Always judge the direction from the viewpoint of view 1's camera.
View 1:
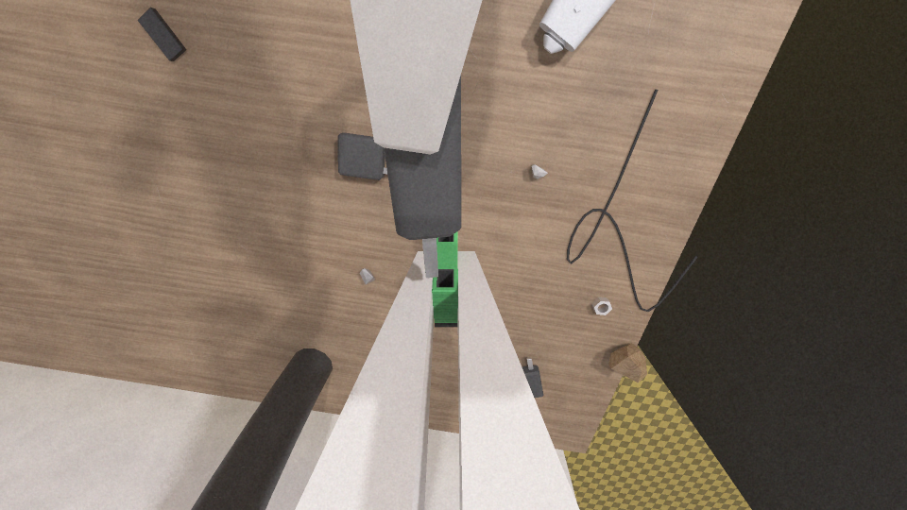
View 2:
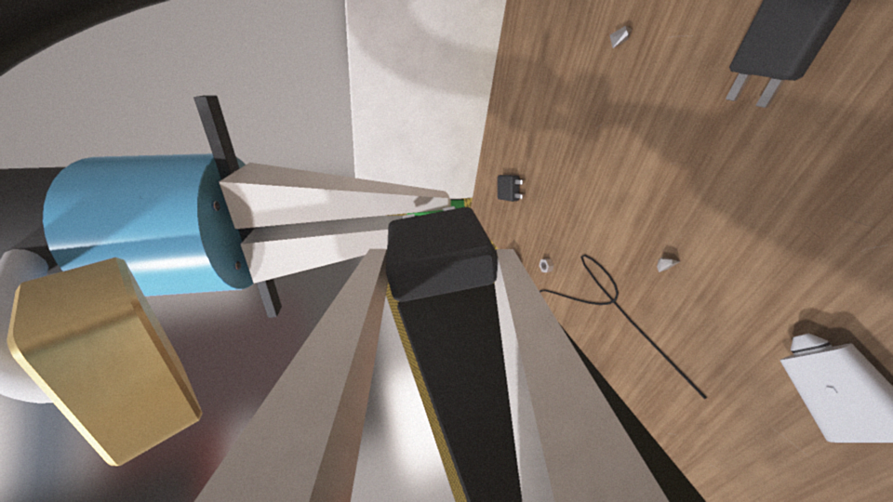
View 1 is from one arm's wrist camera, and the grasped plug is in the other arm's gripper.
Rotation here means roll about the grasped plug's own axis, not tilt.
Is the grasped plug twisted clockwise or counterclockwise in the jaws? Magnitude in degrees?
counterclockwise, 8 degrees
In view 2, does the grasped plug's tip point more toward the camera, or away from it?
away
